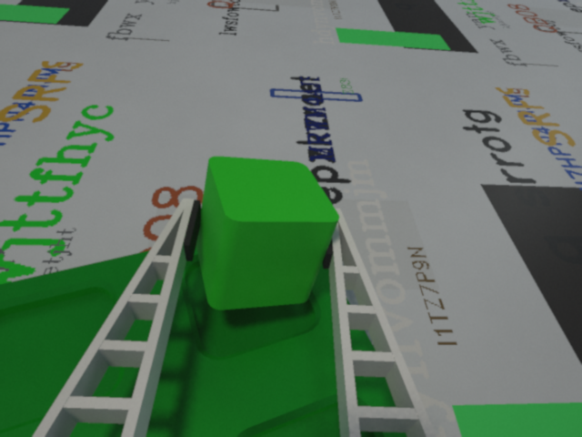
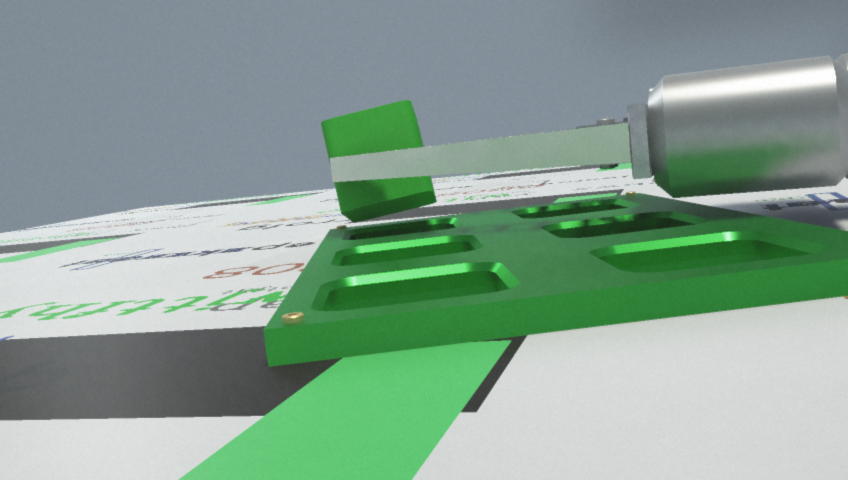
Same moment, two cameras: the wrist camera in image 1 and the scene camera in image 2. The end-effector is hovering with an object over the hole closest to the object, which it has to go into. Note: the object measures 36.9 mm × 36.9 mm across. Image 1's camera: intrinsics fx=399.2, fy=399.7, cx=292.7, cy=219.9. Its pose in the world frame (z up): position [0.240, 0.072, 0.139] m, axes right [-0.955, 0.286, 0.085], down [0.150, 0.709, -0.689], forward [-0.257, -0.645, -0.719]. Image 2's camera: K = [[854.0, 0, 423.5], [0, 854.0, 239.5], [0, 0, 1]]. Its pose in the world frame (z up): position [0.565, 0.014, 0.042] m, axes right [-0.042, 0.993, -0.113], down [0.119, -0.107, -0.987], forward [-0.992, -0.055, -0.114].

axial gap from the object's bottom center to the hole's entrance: 8.9 mm
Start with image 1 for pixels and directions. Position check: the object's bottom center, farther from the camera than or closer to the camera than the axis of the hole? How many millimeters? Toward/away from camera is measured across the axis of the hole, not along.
3.9 mm farther
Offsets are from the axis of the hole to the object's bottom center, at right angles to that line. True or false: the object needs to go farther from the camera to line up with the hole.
False
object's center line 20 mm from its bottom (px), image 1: [261, 227]
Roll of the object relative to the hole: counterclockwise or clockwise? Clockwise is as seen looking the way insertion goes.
clockwise
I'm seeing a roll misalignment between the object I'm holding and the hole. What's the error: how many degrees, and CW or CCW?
5° CW
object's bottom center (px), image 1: [250, 269]
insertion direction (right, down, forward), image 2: [0.11, 0.99, 0.11]
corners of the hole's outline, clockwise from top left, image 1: [180, 262], [281, 237], [322, 322], [205, 360]
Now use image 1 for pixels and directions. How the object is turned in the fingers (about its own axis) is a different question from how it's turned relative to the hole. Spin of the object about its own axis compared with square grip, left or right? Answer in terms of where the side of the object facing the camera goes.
right
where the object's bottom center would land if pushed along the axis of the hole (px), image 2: [393, 228]
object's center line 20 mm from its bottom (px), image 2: [379, 160]
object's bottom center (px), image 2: [390, 207]
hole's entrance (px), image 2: [402, 228]
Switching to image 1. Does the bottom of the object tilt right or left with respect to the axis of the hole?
left
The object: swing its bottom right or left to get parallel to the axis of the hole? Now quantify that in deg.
10 degrees right
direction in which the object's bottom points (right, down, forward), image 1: [-0.25, 0.79, 0.56]
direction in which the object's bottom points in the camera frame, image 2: [0.23, 0.97, -0.11]
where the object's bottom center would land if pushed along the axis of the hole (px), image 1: [250, 282]
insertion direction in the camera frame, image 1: [-0.09, 0.69, 0.72]
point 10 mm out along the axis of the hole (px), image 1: [248, 275]
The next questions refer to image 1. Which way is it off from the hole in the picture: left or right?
Right
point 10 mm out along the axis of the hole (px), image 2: [399, 203]
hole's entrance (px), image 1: [248, 291]
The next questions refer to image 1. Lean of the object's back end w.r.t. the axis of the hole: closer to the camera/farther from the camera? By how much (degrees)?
10 degrees farther
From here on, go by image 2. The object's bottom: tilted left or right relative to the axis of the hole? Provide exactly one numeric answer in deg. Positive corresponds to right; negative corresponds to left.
6
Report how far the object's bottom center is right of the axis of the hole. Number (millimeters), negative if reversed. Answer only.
-3.5
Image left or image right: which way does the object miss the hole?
Image left
